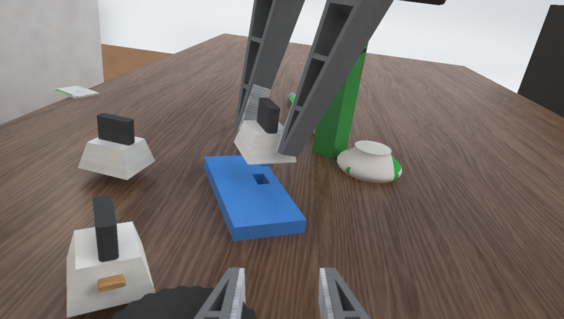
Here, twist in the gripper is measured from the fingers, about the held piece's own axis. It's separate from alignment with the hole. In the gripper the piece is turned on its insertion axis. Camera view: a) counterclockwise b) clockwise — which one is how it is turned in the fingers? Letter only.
b
